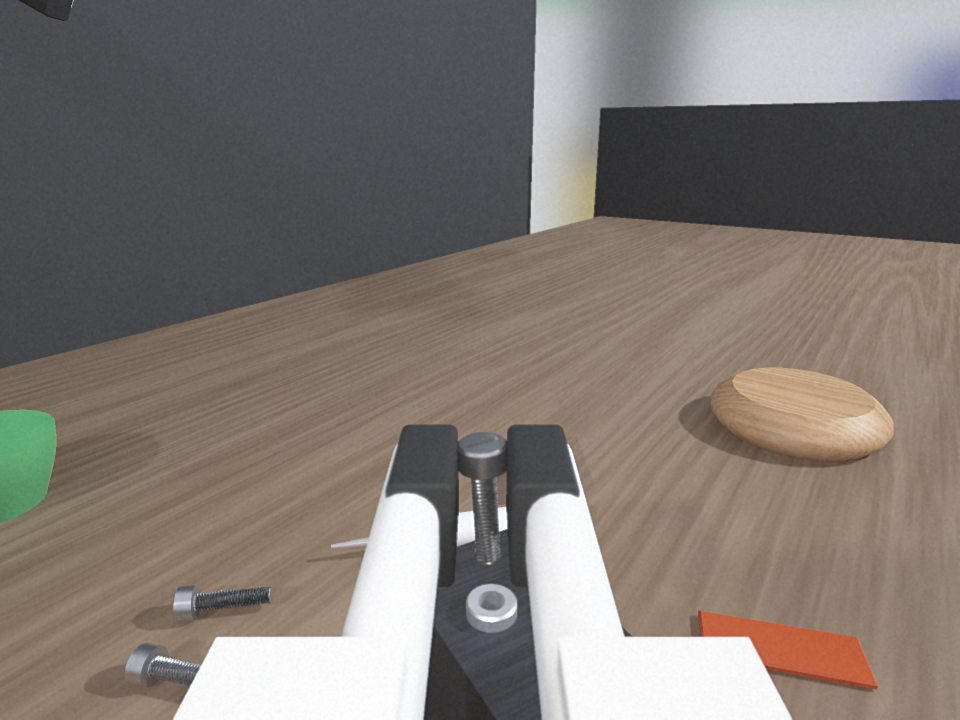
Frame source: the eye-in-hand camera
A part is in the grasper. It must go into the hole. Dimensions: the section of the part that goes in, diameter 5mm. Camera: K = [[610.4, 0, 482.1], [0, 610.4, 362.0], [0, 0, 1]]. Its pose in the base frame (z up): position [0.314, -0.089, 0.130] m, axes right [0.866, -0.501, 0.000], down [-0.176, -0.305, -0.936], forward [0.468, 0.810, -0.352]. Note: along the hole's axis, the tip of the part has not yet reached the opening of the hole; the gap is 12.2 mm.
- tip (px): (488, 557)
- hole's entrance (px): (491, 600)
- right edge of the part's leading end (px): (500, 556)
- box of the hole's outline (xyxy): [477, 590, 505, 610]
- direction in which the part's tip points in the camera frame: [0.05, 0.94, 0.35]
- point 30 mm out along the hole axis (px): (492, 474)
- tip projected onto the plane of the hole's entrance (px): (488, 605)

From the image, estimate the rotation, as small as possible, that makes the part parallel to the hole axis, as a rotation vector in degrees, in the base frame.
[1, 2, 0]

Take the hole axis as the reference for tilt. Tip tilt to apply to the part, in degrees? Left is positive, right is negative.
+3°

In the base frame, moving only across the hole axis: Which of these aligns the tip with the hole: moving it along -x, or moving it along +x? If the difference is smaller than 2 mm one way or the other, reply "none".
none

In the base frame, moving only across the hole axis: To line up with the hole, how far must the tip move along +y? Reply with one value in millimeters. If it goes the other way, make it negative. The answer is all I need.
1.0

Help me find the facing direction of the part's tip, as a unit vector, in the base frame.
[0.04, -0.02, -1.00]

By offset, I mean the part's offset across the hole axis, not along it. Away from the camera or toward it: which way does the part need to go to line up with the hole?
away

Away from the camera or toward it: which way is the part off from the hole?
toward
